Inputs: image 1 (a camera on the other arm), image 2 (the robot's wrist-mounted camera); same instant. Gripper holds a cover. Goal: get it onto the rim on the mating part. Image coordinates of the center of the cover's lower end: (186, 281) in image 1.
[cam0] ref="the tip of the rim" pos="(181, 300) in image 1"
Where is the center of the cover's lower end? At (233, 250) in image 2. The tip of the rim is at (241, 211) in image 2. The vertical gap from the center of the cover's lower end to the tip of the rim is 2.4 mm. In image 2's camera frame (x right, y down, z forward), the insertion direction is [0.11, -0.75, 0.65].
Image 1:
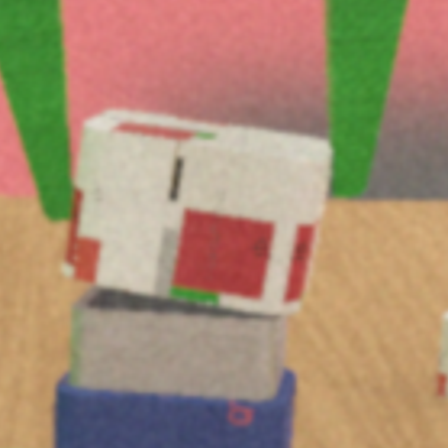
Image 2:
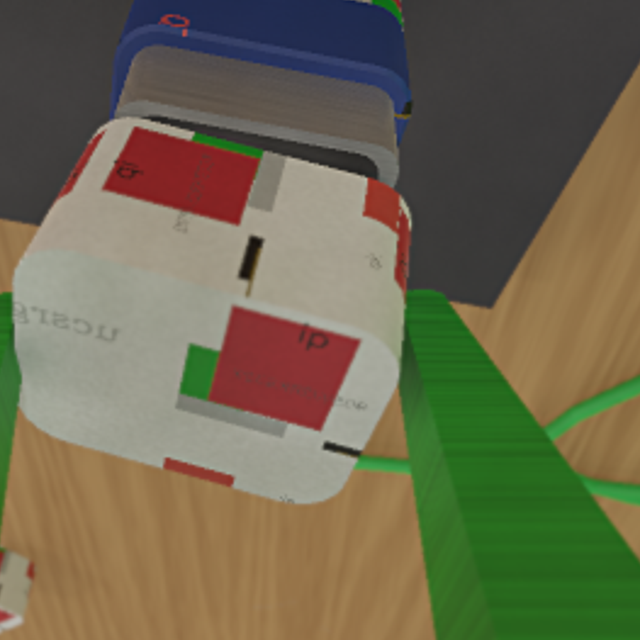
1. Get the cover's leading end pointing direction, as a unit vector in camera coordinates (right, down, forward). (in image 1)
[-0.10, 0.93, 0.35]

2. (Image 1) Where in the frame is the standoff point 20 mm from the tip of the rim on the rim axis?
(188, 174)

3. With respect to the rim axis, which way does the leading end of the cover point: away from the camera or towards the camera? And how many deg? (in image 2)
1° away

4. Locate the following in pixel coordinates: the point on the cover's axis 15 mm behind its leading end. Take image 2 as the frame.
(207, 334)

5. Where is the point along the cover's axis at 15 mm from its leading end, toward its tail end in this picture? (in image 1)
(201, 189)

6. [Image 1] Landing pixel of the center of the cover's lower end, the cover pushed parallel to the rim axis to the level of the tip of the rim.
(185, 295)

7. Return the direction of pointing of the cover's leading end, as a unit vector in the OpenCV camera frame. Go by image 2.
[0.22, -0.72, 0.66]

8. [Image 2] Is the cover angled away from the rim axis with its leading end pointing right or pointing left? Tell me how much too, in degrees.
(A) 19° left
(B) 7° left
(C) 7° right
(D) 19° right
C

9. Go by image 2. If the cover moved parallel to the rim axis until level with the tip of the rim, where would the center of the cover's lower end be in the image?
(234, 237)

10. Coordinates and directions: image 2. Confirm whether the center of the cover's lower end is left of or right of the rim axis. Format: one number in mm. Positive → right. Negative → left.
-0.4

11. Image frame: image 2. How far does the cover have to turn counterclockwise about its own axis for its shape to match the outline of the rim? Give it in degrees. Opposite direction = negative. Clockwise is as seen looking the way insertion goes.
0

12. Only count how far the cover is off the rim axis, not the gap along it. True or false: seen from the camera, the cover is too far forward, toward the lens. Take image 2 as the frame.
False

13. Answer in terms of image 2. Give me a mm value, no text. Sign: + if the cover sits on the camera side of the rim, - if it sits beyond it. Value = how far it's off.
-4.1

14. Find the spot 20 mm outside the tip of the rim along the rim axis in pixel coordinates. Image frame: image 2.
(227, 330)

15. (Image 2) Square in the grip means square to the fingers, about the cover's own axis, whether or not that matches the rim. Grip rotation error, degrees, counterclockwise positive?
-10°

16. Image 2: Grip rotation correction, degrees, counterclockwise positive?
+10°

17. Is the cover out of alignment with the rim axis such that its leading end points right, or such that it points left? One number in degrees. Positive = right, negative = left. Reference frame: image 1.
-6
